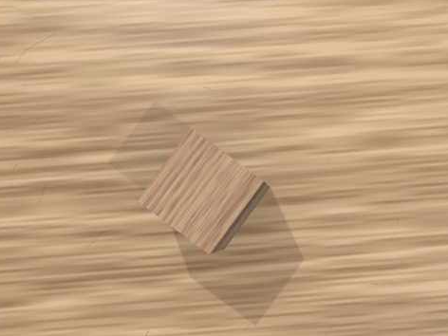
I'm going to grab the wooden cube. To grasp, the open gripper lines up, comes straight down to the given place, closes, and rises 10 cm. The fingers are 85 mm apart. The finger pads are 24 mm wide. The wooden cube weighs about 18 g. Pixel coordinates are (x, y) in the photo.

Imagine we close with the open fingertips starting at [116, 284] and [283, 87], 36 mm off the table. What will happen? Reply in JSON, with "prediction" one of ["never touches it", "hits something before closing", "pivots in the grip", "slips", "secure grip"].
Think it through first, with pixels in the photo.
Way in: clear.
Between the pads: nothing. They close 5 mm short of it.
Answer: {"prediction": "never touches it"}
